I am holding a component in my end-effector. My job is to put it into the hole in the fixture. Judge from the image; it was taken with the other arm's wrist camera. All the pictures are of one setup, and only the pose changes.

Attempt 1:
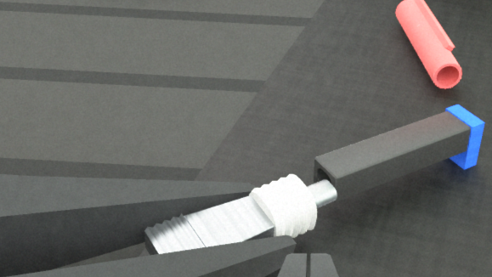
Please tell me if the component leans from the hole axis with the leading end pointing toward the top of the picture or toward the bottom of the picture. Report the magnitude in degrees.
up, 1.8 degrees
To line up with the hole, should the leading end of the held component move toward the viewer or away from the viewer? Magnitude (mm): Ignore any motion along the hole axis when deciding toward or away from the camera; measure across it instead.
away, 3 mm
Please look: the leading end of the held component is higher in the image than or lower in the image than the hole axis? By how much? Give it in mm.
lower, 3 mm
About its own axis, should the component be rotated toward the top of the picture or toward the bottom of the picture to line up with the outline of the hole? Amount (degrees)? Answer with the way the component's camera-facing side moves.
up, 9.9 degrees
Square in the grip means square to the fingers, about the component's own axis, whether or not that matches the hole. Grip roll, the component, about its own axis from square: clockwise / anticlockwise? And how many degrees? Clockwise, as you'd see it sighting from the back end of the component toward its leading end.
clockwise, 3.7 degrees

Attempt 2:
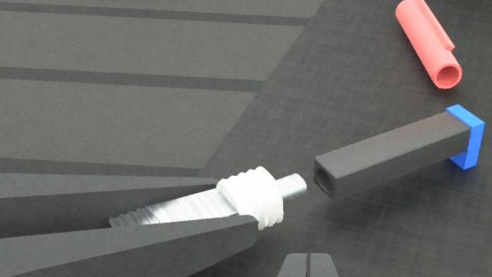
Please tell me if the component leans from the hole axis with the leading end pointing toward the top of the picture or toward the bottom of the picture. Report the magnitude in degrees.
0.0 degrees
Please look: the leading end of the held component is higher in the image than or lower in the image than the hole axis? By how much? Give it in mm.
higher, 2 mm
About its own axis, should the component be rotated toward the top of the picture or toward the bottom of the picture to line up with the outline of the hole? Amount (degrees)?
down, 2.2 degrees
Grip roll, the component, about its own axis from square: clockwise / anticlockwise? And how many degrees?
clockwise, 3.9 degrees

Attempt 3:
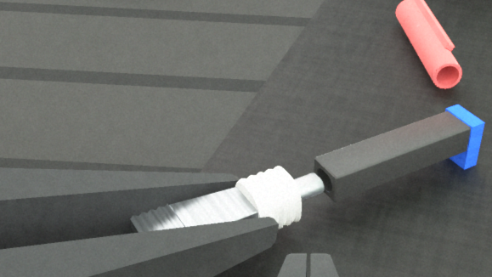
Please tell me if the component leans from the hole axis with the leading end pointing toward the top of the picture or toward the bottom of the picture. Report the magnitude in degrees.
0.0 degrees
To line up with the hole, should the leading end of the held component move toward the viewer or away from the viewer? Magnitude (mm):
0 mm
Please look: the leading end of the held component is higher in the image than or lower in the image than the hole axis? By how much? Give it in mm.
0 mm
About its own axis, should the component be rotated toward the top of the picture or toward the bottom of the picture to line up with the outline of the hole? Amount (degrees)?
0.0 degrees
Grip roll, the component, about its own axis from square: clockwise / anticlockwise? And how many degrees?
0.0 degrees

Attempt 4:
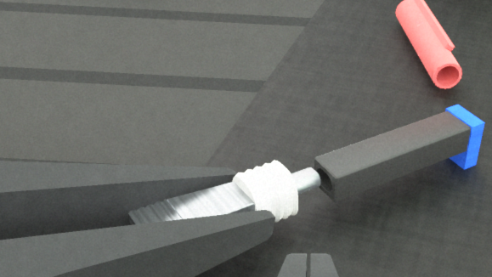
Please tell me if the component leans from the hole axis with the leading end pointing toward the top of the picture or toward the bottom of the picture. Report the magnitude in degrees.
0.0 degrees
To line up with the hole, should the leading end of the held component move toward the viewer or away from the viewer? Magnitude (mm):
toward, 2 mm
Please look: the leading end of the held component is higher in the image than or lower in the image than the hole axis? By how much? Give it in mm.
higher, 2 mm
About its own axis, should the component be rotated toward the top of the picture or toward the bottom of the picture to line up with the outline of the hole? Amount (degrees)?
down, 4.5 degrees
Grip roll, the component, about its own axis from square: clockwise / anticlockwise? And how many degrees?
anticlockwise, 4.5 degrees

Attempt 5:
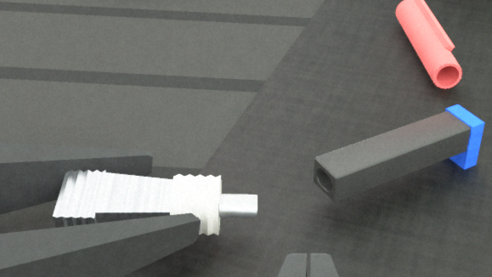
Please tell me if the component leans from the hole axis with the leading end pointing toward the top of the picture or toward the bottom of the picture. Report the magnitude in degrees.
down, 21.8 degrees
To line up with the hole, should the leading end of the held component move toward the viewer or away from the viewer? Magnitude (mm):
toward, 2 mm
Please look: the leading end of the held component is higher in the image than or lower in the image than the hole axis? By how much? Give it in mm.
0 mm
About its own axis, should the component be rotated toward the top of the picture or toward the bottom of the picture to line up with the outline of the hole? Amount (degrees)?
up, 7.7 degrees
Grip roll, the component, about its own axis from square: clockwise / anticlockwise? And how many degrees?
clockwise, 8.5 degrees

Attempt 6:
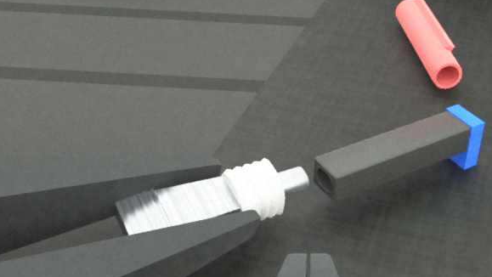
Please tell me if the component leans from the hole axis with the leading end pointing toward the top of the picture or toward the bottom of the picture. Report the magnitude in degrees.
down, 2.5 degrees
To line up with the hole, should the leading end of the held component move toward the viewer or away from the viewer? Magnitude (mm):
toward, 3 mm
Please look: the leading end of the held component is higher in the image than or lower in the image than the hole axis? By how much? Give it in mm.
higher, 3 mm
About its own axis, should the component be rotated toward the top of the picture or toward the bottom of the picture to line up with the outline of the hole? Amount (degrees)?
up, 12.0 degrees
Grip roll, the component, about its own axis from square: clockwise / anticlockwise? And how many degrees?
0.0 degrees

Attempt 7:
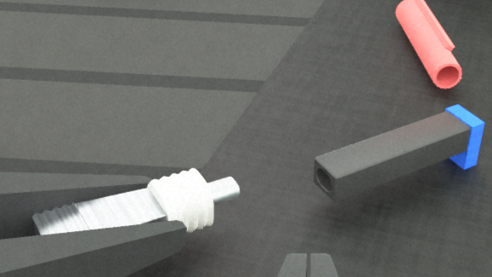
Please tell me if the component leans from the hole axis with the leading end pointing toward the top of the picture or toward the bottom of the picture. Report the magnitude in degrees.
down, 1.8 degrees
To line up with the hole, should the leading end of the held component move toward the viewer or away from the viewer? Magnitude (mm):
toward, 6 mm
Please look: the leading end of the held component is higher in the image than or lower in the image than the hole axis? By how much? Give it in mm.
higher, 7 mm
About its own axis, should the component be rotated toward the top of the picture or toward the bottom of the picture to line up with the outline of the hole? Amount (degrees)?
up, 2.6 degrees
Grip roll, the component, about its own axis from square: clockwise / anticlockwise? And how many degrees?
clockwise, 2.6 degrees

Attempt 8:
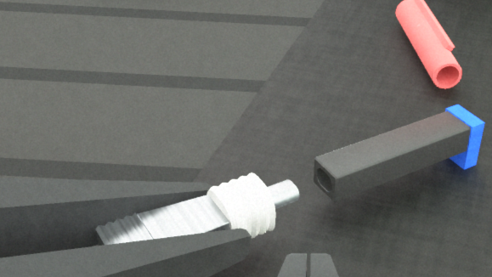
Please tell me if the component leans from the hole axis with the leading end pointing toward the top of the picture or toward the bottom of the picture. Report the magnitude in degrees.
up, 0.4 degrees
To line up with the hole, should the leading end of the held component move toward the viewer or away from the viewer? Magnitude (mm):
away, 3 mm
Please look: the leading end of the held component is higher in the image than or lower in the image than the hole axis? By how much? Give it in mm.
higher, 1 mm
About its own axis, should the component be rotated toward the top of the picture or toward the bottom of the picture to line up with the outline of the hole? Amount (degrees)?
up, 2.3 degrees
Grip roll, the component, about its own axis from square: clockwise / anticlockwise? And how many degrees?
clockwise, 2.3 degrees
